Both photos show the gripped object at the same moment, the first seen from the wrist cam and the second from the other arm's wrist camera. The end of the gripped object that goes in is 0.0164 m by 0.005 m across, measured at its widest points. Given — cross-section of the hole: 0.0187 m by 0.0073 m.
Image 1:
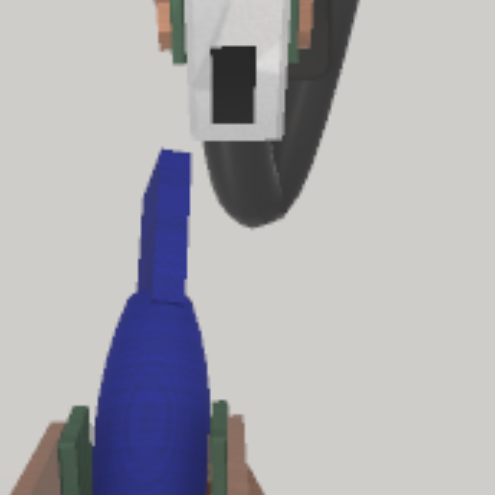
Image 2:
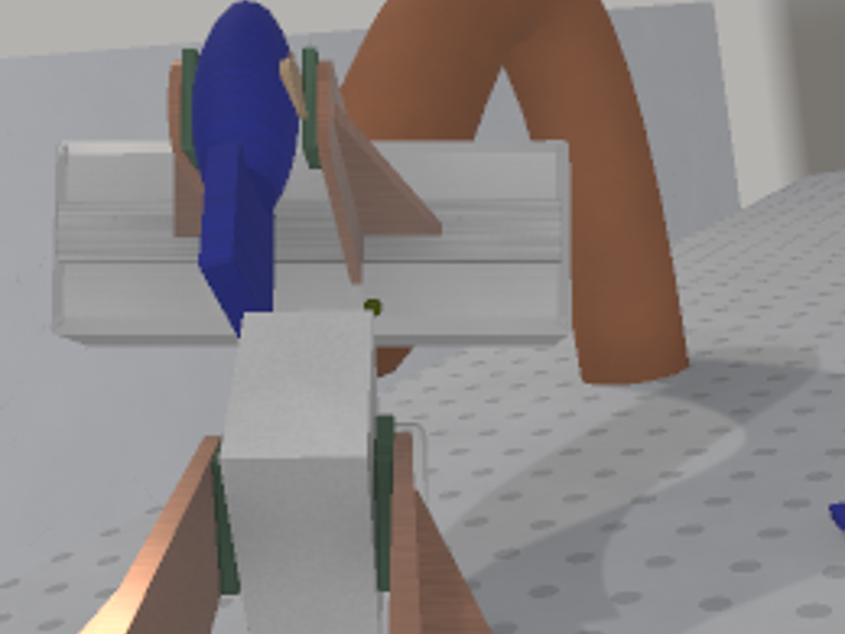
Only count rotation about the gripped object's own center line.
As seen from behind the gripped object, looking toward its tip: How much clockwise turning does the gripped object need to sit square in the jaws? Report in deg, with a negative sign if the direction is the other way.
-15
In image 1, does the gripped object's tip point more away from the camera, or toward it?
away
